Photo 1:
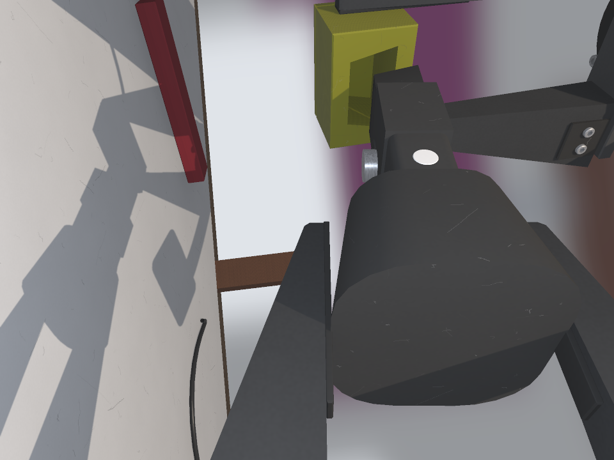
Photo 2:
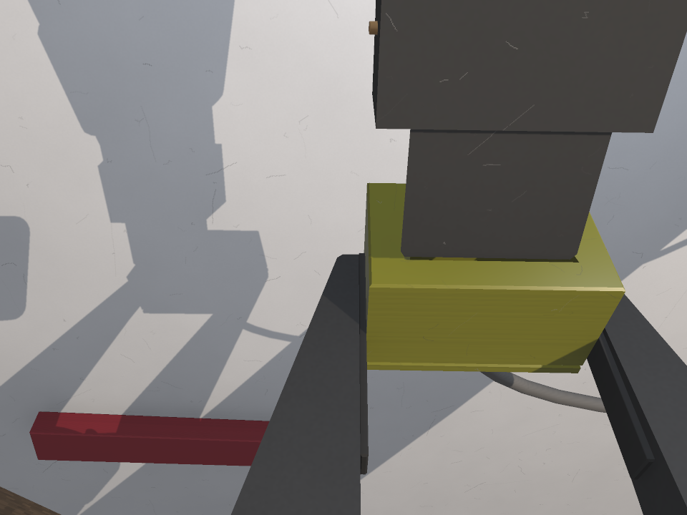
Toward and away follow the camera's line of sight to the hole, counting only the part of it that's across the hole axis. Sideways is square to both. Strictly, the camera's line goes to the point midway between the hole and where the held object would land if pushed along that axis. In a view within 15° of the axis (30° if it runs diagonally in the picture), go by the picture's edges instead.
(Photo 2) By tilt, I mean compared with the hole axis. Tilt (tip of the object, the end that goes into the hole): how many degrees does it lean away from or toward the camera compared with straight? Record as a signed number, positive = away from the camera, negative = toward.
-13°
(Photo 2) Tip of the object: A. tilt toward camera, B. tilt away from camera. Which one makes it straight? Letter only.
B
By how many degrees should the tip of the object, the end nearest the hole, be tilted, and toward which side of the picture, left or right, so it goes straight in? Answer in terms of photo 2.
4° to the left
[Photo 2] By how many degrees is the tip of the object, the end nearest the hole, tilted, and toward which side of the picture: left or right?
4° to the right
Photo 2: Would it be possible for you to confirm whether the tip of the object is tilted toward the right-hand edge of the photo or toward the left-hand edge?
It is tilted toward the right-hand edge.
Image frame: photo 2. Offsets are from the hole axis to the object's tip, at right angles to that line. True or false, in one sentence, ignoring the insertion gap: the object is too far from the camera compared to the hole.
False, it is not too far from the camera.
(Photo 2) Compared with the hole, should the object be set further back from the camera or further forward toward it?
Further back
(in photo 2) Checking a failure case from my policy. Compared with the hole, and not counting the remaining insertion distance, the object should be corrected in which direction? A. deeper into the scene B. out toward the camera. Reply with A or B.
A
